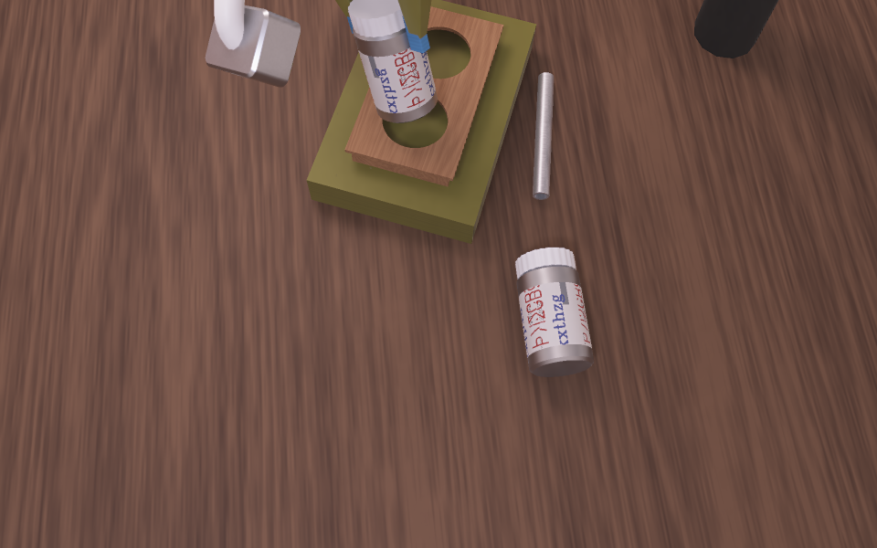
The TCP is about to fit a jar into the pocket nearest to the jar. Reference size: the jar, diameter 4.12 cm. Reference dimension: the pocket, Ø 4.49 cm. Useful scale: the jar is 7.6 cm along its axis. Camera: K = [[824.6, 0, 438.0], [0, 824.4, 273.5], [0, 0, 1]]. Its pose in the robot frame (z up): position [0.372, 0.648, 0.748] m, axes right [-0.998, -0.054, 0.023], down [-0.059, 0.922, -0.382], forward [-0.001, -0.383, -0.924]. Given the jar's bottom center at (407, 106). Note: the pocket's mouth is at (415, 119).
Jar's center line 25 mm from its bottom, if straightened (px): (407, 83)
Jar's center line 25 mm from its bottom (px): (399, 74)
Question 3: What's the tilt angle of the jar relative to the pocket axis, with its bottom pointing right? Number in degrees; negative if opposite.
+12.1
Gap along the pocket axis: 15.2 mm
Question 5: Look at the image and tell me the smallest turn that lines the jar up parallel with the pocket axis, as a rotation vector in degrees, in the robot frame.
[-21, -14, 0]
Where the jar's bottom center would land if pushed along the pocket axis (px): (408, 118)
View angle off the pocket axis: 33.1°
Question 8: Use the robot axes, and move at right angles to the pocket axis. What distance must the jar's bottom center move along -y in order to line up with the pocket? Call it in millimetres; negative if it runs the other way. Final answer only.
-0.2
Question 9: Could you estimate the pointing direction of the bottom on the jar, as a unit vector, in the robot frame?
[-0.24, 0.35, -0.91]
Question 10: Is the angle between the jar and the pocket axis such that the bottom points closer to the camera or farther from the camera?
Closer
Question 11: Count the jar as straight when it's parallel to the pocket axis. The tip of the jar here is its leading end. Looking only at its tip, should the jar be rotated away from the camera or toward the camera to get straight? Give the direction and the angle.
Away from the camera, 22.2°
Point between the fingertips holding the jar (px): (389, 40)
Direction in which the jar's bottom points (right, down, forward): [0.20, 0.68, 0.70]
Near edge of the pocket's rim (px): (415, 148)
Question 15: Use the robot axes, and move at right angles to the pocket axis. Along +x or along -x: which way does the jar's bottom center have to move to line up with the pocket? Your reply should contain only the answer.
-x
